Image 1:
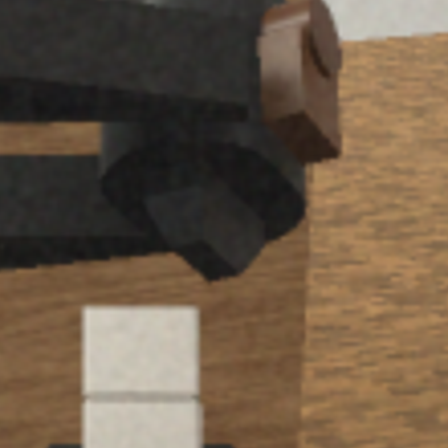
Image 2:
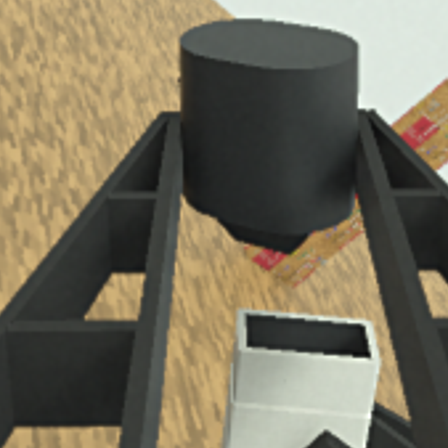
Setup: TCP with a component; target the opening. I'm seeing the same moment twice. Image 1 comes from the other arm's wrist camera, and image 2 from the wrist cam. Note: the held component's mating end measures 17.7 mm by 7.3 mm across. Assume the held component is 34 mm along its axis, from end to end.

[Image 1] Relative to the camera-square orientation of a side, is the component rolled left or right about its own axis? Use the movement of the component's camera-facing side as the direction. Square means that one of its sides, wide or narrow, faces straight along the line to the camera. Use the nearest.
left

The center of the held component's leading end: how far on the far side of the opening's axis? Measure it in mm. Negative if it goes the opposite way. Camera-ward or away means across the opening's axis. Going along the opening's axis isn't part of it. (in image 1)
+7.8

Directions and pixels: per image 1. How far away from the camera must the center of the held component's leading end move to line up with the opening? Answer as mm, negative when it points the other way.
-7.8

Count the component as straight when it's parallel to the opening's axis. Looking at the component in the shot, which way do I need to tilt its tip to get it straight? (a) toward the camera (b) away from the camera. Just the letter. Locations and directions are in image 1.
b

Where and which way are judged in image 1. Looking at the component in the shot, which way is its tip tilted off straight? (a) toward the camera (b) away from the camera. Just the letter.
a

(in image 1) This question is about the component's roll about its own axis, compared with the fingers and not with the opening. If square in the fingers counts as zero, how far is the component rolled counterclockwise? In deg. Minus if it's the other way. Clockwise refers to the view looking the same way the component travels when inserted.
-29.4

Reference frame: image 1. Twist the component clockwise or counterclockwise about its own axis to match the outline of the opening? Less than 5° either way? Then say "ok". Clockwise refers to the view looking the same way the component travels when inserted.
counterclockwise

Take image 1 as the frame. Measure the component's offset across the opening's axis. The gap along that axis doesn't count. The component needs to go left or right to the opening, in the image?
Left

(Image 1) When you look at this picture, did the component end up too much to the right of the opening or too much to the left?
right
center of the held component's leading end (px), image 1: (206, 261)
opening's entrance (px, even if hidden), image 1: (138, 338)
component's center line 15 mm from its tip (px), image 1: (203, 148)
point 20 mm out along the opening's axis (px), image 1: (136, 167)
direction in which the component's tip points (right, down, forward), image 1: [-0.02, 0.91, -0.41]
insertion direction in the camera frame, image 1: [-0.01, 0.95, -0.30]
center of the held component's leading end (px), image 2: (268, 242)
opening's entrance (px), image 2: (307, 335)
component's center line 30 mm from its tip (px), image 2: (268, 69)
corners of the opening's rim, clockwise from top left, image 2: (245, 313), (364, 324), (372, 359), (246, 347)
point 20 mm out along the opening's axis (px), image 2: (324, 224)
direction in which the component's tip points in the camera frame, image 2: [0.01, 0.95, 0.32]
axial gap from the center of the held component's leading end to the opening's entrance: 11.4 mm
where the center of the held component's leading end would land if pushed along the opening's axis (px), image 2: (260, 302)
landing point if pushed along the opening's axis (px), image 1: (208, 357)

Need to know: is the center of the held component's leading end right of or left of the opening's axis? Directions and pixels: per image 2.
left

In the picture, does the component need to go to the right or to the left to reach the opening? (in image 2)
It needs to go to the right.
